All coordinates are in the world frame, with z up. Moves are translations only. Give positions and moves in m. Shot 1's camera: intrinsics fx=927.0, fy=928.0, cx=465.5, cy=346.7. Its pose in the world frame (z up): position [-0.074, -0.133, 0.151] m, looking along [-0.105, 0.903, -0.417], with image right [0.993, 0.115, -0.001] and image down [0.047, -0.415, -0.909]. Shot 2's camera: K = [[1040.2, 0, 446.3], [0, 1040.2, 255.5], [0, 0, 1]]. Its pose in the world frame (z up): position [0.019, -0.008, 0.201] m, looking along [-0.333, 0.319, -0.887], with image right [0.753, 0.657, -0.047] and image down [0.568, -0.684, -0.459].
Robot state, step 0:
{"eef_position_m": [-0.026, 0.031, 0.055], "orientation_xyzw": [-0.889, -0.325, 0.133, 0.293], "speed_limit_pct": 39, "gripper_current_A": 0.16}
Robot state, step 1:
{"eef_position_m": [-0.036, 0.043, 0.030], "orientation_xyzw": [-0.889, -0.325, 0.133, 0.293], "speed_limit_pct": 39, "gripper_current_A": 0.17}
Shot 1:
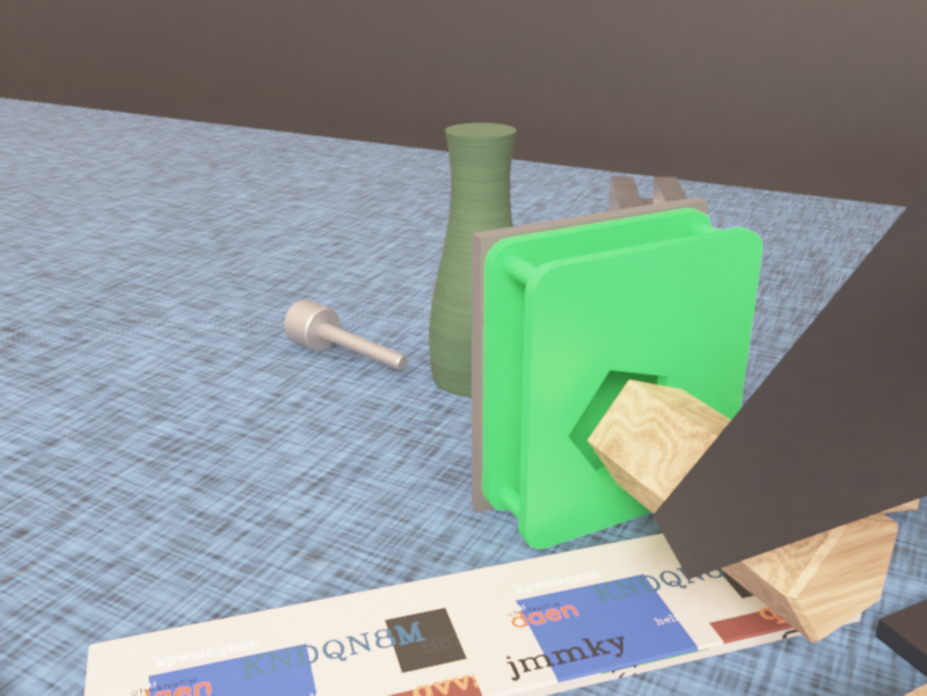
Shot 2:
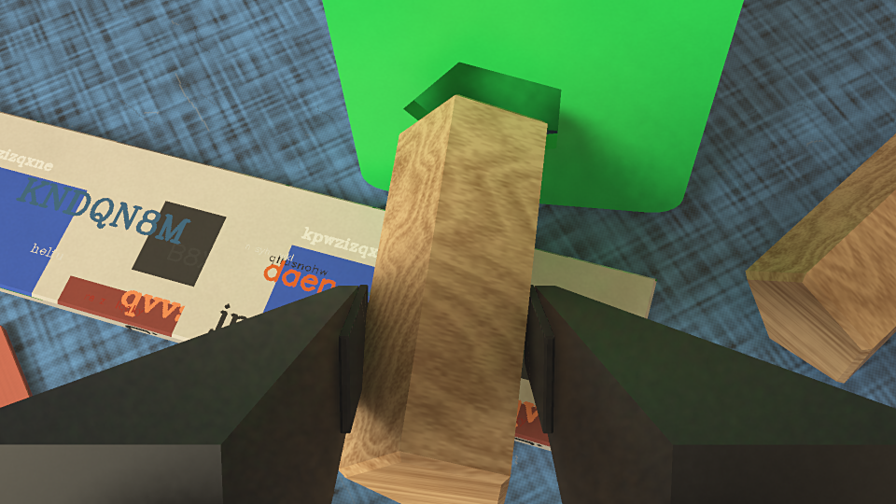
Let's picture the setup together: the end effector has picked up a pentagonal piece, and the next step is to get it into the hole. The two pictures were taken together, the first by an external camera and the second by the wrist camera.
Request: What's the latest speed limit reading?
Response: 39%

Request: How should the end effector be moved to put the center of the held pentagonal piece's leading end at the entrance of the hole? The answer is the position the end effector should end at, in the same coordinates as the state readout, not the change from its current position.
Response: [-0.039, 0.049, 0.028]

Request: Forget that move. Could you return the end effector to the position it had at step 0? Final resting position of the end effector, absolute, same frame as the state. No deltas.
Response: [-0.026, 0.031, 0.055]

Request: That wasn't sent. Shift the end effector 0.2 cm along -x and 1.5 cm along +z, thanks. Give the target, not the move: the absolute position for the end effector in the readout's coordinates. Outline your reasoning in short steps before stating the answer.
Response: Now at [-0.036, 0.043, 0.030]
Move by [-0.002, 0.000, 0.015]
x: -0.036 - 0.002 = -0.038
y: 0.043 + 0.000 = 0.043
z: 0.030 + 0.015 = 0.045
Answer: [-0.038, 0.043, 0.045]
